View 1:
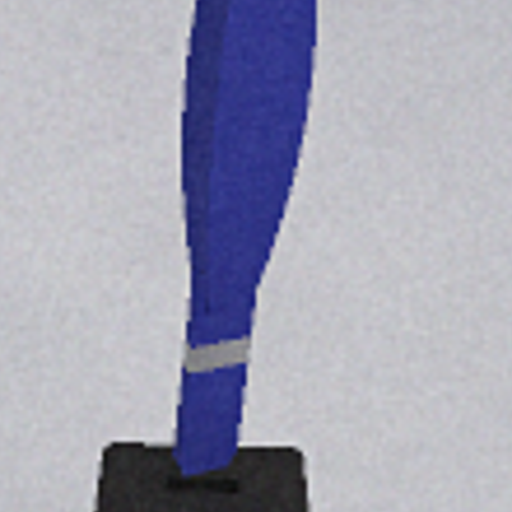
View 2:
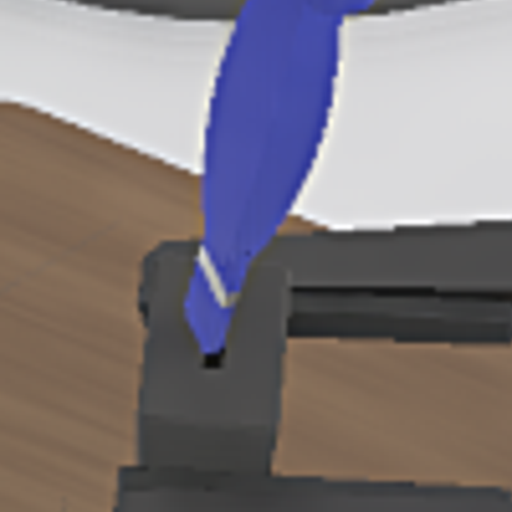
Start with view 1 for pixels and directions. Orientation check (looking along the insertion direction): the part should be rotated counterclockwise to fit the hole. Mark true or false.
False
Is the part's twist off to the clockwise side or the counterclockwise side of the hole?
counterclockwise
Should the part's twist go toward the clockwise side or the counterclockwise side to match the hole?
clockwise
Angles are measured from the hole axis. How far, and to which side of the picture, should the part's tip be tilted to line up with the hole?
5° to the right
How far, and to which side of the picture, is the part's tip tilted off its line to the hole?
5° to the left
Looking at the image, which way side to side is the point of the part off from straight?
Left
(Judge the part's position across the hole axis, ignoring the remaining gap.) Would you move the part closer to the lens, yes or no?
Yes
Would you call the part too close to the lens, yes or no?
No
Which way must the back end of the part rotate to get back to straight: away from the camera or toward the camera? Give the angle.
Away from the camera, 6°
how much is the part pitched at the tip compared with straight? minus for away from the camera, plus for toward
-6°
